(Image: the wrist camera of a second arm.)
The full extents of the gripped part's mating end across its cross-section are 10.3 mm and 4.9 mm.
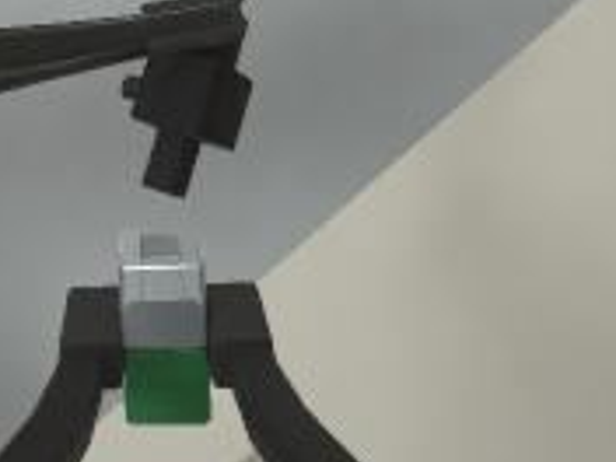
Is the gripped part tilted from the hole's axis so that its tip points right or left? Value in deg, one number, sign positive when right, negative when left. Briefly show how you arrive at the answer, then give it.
Tip at (164, 193)
20 mm back along its center line: (196, 86)
If it were straight, that would be at (159, 82)
The difference has a component of 37.7 px right
At about 5.58 px/mm, that's 37.7 / 5.58 = 6.8 mm
Its back end leans asin(6.8 / 20) = 20° that way, so its tip points left
Answer: -20
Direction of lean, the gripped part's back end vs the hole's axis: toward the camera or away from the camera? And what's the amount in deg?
14 degrees away
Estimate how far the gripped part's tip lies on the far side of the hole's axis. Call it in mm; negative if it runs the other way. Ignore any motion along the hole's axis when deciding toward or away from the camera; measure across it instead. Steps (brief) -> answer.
Tip at (164, 193), hole at (160, 245)
Gap along the axis ≈ 2.4 mm
Pushed straight in, it lands at (165, 206)
Its miss has a component of 38.7 px away from the camera
Scale that way ≈ 1.83 px/mm
Offset = 38.7 / 1.83 = 21.1 mm
Answer: +21.1
